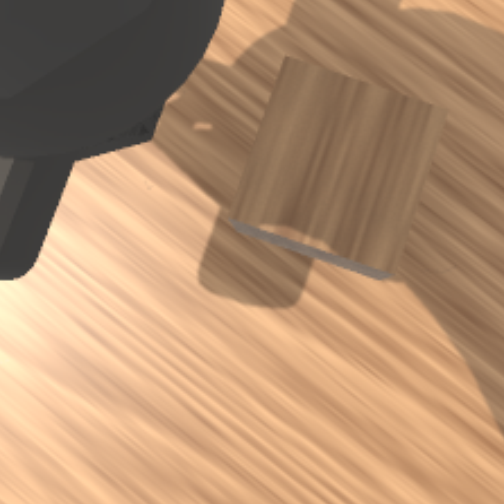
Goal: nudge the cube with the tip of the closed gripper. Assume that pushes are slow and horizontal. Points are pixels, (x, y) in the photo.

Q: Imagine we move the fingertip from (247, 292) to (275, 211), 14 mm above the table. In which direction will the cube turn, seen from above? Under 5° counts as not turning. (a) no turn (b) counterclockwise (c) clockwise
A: c
